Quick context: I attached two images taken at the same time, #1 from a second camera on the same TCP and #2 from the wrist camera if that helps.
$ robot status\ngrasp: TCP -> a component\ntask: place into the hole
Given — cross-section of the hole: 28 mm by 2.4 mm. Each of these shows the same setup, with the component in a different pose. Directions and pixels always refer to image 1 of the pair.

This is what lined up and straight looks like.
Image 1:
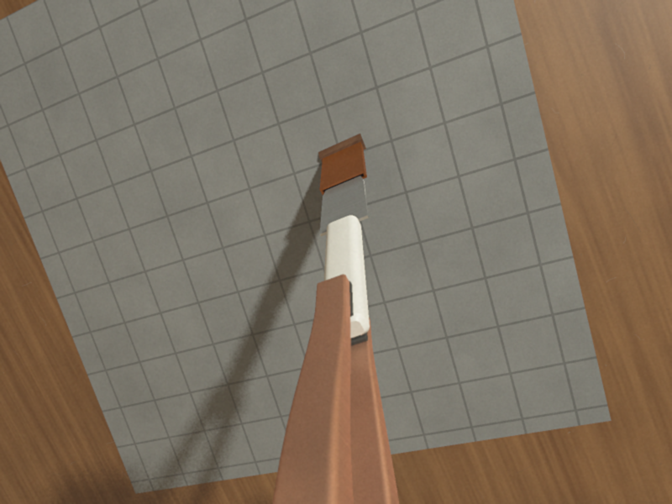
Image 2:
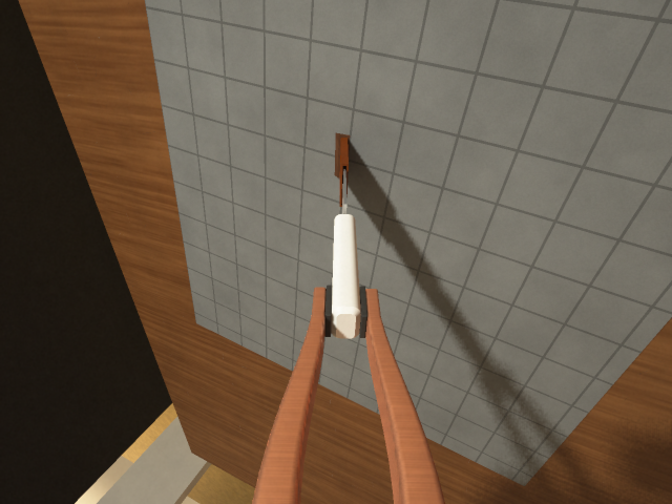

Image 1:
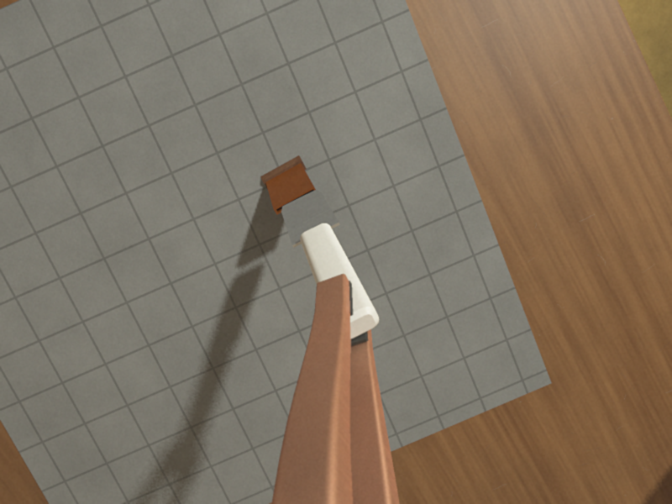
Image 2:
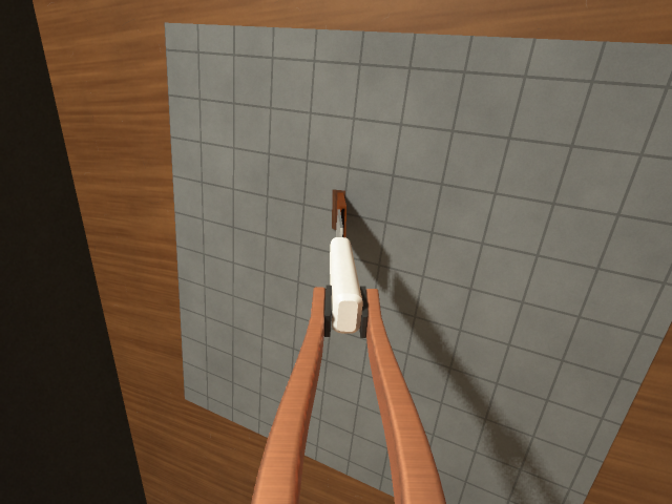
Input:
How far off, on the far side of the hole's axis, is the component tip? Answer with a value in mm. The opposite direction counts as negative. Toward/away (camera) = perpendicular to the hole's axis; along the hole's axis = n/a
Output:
-4.7
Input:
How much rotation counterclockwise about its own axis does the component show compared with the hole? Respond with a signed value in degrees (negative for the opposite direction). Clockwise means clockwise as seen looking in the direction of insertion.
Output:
-3
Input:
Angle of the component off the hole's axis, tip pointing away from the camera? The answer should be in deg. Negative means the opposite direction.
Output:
0
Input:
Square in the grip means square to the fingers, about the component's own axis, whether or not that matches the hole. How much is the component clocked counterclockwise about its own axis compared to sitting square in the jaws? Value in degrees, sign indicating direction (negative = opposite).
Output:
-2
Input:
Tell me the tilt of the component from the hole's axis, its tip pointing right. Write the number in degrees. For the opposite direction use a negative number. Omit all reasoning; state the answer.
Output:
0
